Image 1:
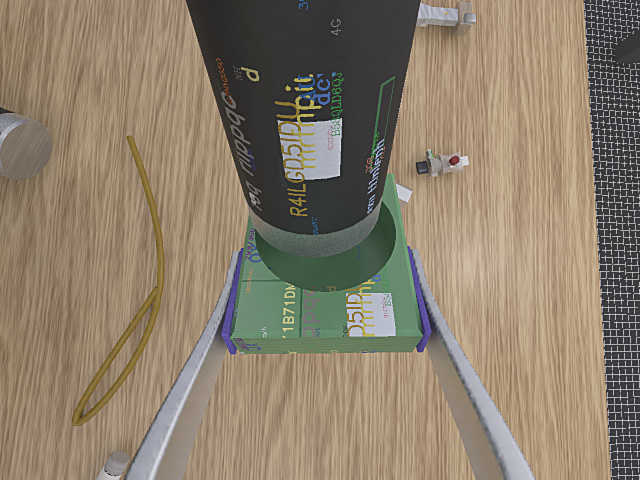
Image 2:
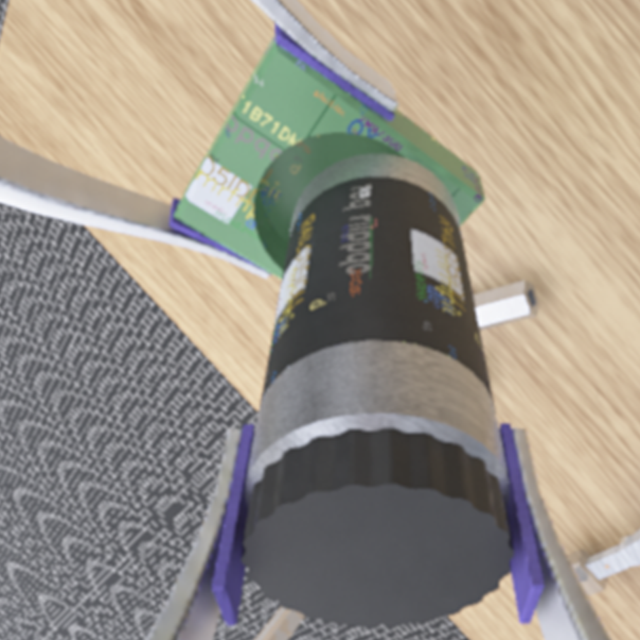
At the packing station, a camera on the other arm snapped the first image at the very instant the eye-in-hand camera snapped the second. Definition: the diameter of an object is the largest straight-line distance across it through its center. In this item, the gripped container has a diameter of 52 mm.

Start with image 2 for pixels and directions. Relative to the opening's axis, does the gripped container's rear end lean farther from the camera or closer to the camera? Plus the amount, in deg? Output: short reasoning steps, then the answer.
Leading end at (375, 231)
50 mm back along its center line: (376, 332)
If it were straight, that would be at (376, 332)
The difference has a component of 0.0 px closer to the camera
At about 3.02 px/mm, that's 0.0 / 3.02 = 0.0 mm
Its rear end leans asin(0.0 / 50) = 0° that way
=> 0 degrees
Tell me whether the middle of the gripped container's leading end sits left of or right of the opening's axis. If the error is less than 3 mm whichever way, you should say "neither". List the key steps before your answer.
Leading end at (375, 231), opening at (342, 220)
Gap along the axis ≈ 1.9 mm
Pushed straight in, it lands at (375, 228)
Its miss has a component of 33.5 px right
Scale that way ≈ 3.19 px/mm
Offset = 33.5 / 3.19 = 10.5 mm
=> Right
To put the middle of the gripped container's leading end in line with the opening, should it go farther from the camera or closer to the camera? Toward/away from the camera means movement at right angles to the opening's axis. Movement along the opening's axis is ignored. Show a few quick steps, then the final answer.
Image 2: leading end at (375, 231), opening at (342, 220)
Image 1: leading end at (315, 205), opening at (325, 228)
Let g be the gap along the axis, d the offset away from image 2's camera, and s the offset to the right in image 2
s ≈ 10.5 mm
In image 2 it looks 2.4 mm out along the axis: 0.49 g + 0.87 d - 0.05 s = 2.4
In image 1 it looks -4.1 mm across the axis (right is positive): 0.83 d - 0.56 s = -4.1
Solving: g = 2.2 mm, d = 2.1 mm
=> Closer
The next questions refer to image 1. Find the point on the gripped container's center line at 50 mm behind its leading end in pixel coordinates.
(309, 91)
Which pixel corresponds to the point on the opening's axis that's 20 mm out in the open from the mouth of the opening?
(325, 193)
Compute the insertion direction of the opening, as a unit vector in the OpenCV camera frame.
[0.01, 0.58, 0.82]
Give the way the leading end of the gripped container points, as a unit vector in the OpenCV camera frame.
[0.01, 0.58, 0.82]
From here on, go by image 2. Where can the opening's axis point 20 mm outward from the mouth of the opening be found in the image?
(340, 255)
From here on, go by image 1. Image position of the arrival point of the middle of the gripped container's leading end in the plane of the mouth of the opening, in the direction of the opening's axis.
(315, 208)
